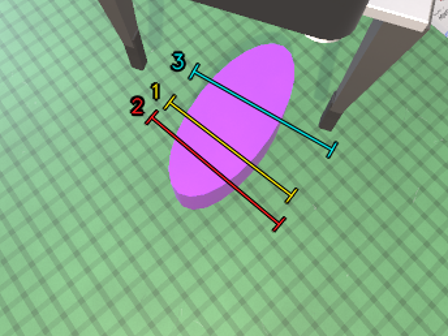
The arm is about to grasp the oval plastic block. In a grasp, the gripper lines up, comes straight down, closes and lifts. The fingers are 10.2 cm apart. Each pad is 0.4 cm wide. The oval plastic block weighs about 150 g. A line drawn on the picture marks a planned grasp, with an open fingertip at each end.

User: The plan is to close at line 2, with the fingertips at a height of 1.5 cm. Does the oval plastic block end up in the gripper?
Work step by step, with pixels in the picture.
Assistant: Open fingertips: (151, 117) and (279, 224)
Way in: clear.
The fingers overlap it by 2.4 cm from their tips.
Width at the pads: 4.2 cm
Once gripped, the pads press on it about 15° from head-on.
Weight: about 150 g
Center of mass: (233, 125), 2.8 cm horizontally from the middle of where it's gripped
The pads can hold that.
Answer: Yes
